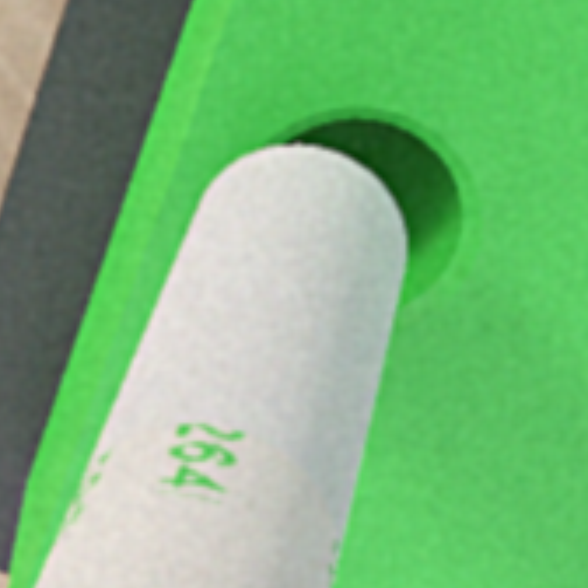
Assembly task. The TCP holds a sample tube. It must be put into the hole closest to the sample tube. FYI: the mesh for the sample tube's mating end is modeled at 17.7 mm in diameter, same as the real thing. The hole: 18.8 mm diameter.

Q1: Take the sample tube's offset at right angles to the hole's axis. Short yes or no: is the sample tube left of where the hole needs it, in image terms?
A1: Yes
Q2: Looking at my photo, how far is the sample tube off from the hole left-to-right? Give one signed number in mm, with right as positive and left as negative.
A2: -5 mm
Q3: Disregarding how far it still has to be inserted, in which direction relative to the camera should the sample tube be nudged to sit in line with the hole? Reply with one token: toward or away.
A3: away
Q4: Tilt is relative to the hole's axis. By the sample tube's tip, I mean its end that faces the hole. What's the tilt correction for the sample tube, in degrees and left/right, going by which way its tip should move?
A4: 8° left
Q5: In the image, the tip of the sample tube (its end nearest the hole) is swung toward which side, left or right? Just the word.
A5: right
